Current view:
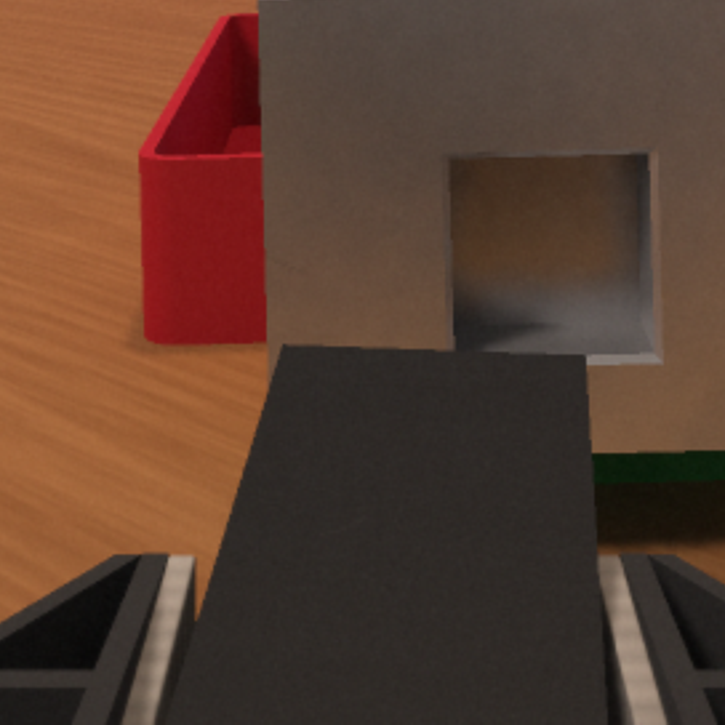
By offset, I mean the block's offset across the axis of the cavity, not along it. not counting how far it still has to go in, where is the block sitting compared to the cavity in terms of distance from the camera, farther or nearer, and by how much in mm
nearer, 8 mm
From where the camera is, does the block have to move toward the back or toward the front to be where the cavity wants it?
back
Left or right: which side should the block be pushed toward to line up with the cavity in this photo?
right
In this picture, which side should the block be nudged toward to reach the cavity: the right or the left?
It should be nudged toward the right.
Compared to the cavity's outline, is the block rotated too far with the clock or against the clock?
with
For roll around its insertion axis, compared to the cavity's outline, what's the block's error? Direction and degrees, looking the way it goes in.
Clockwise 2°
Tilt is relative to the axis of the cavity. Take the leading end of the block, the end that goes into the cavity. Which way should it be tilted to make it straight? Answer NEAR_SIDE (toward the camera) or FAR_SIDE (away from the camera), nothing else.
FAR_SIDE
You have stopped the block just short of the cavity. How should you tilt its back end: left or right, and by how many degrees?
Right, 6°
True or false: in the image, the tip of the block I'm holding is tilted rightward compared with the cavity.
True
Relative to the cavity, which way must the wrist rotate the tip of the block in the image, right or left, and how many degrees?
Left, 6 degrees
